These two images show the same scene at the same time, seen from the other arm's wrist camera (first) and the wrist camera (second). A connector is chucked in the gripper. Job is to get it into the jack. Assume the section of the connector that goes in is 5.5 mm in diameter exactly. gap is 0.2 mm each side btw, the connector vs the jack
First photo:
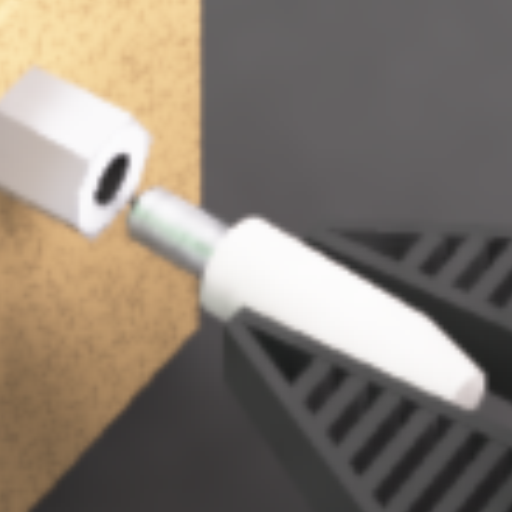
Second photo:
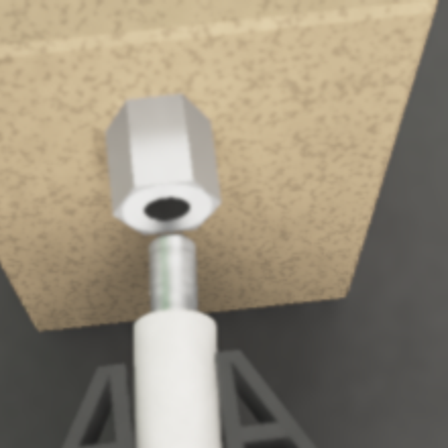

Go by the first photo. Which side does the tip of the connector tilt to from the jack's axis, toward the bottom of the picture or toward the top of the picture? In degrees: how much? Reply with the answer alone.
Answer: up, 3°
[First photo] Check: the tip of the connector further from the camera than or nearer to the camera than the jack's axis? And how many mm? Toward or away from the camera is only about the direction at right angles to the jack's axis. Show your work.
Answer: The first photo: tip at (139,209), jack at (111,179)
The second photo: tip at (172,241), jack at (167,208)
Let g be the gap along the axis, d the offset away from the first photo's camera, and s the offset downward in the first photo
s ≈ 1.3 mm
In the first photo it looks 3.5 mm out along the axis: 0.91 g + 0.41 d = 3.5
In the second photo it looks 0.2 mm across the axis (right is positive): 0.6 d - 0.8 s = 0.2
Solving: g = 2.9 mm, d = 2.1 mm
=> further, 2.1 mm
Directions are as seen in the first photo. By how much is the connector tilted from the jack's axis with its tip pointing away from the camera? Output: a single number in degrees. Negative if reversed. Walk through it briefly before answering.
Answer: If it were straight, the connector would be seen about 67° from end-on
It's seen about 63° from end-on
Its rear end leans 67 - 63 = 4° nearer to the camera, so its tip points further from the camera
=> 4
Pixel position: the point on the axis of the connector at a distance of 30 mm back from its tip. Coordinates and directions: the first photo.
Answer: (400,365)
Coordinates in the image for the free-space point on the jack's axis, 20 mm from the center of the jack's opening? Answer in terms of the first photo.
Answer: (292,274)
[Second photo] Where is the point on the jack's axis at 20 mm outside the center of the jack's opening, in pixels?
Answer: (185,370)
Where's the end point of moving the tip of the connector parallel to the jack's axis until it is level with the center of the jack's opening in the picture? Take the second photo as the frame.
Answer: (169,218)
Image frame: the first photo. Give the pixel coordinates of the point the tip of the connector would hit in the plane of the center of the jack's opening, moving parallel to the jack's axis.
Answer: (112,195)
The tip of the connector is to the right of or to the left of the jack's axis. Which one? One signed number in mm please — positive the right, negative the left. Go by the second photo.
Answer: 0.1
